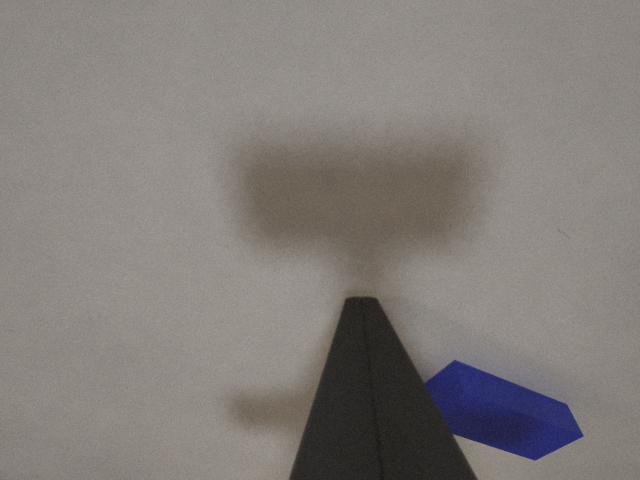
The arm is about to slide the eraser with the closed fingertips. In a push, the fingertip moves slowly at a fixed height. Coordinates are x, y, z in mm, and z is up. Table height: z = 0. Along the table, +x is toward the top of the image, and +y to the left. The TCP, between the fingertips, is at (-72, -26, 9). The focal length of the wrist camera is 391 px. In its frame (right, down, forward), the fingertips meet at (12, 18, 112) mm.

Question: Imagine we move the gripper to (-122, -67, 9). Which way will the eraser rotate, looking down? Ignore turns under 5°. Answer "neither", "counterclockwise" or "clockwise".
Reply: neither
